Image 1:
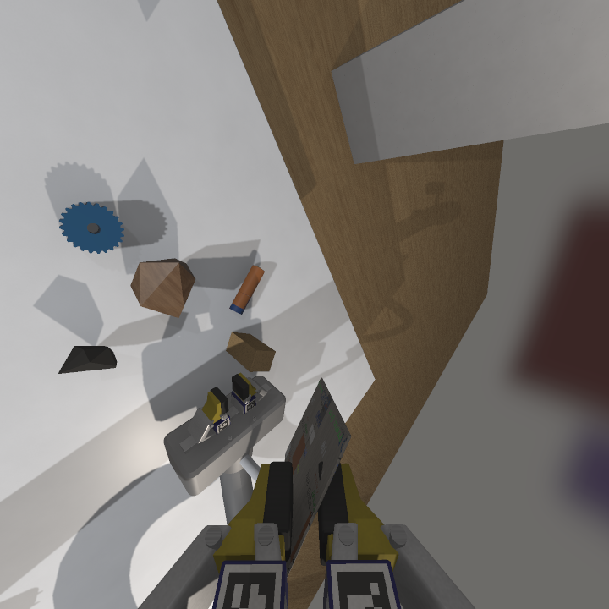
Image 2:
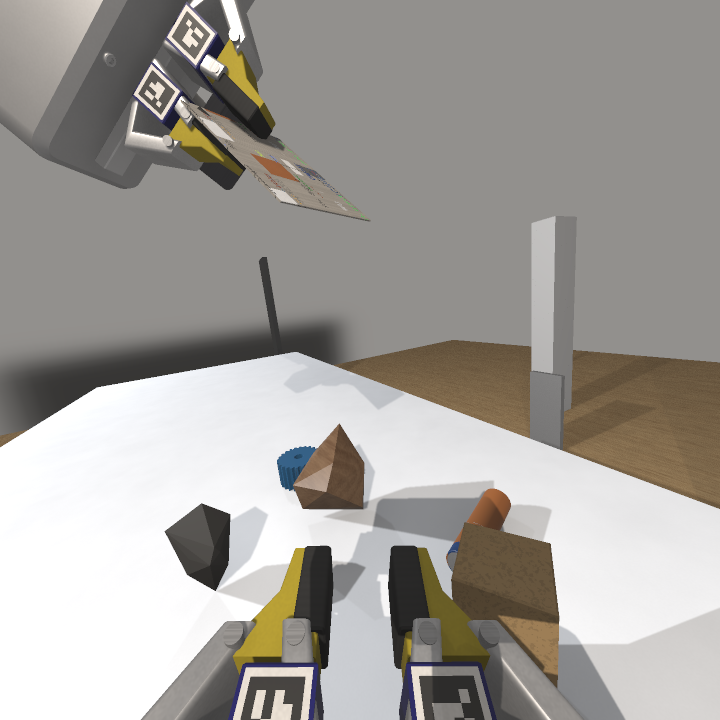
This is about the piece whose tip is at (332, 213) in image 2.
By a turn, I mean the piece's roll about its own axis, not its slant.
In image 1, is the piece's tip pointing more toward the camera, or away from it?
Away

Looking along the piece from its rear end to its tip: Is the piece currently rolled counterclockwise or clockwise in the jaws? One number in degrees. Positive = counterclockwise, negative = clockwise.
-26

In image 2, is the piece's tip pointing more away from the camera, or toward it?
Toward

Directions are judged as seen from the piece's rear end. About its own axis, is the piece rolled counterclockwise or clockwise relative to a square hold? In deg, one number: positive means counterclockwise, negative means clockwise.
-26

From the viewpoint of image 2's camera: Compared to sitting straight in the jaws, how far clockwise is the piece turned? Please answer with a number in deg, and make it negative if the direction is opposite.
-26

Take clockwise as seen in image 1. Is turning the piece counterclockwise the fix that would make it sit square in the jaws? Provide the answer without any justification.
Yes
